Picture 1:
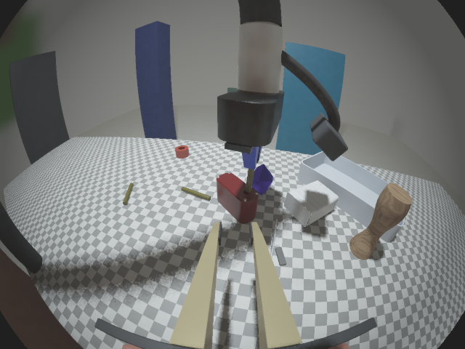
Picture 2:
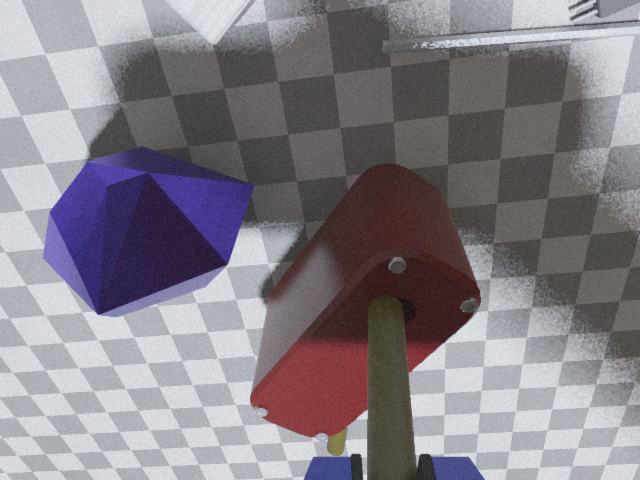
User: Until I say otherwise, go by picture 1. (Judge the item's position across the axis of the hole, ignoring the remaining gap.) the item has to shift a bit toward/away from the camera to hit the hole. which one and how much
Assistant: toward, 3 mm
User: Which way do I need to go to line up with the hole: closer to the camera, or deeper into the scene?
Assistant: Closer to the camera.
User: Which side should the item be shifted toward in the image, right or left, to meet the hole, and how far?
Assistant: Left, 3 mm
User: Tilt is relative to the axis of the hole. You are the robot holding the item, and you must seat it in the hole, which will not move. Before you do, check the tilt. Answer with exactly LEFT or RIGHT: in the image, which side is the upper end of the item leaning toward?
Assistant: RIGHT
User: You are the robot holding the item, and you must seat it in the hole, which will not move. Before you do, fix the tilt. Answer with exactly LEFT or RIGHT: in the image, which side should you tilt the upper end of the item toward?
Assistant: LEFT
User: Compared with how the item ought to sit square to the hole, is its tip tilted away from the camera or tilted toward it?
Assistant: Toward it
